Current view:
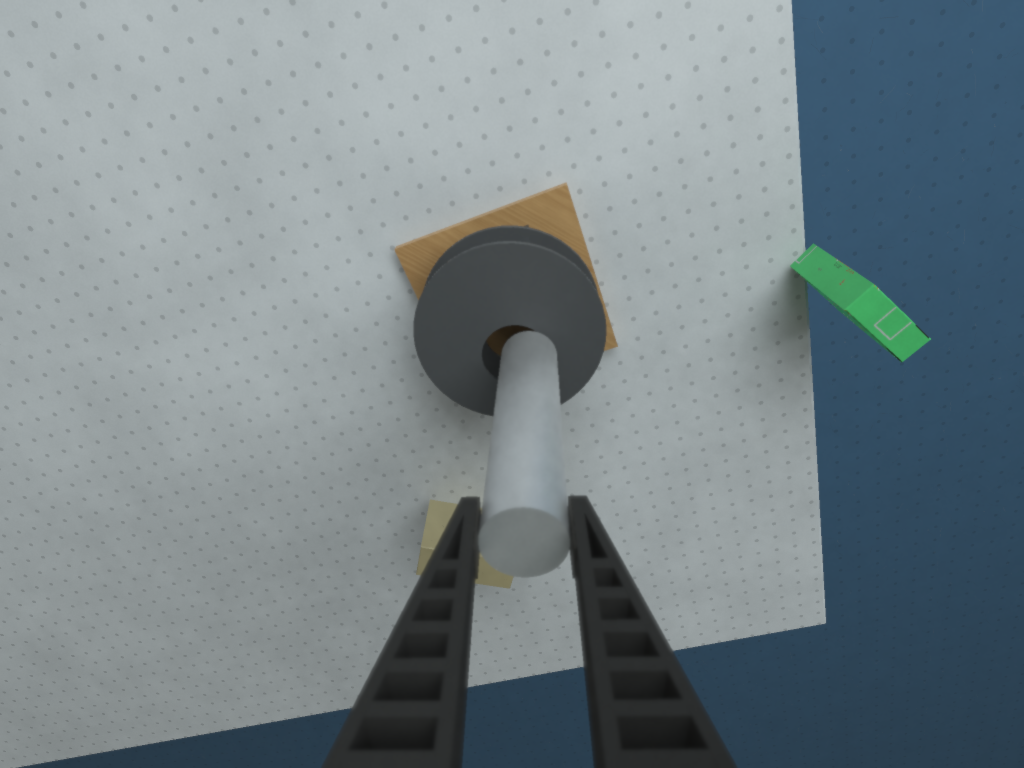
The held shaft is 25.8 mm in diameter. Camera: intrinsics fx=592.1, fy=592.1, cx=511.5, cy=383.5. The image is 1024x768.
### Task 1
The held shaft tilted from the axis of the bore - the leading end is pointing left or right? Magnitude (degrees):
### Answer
Right, 2 degrees
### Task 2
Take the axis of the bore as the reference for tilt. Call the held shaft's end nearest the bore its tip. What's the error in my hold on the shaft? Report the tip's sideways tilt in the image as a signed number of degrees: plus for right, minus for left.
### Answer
2°
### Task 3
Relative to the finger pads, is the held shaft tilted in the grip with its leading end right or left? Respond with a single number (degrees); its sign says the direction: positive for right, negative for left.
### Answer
+2
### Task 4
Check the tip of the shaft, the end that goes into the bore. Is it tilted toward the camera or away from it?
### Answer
Away from it
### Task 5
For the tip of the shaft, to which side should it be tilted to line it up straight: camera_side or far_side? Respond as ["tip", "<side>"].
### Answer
["tip", "camera_side"]
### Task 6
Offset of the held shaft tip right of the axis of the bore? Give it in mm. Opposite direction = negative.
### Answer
+6.5
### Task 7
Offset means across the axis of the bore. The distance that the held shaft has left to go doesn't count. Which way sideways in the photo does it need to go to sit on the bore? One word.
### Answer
left
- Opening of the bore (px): [515, 355]
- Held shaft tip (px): [529, 356]
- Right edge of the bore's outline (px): [548, 355]
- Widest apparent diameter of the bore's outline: 67 px
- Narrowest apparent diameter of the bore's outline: 60 px
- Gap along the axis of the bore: 1.7 mm
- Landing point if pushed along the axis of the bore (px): [529, 355]
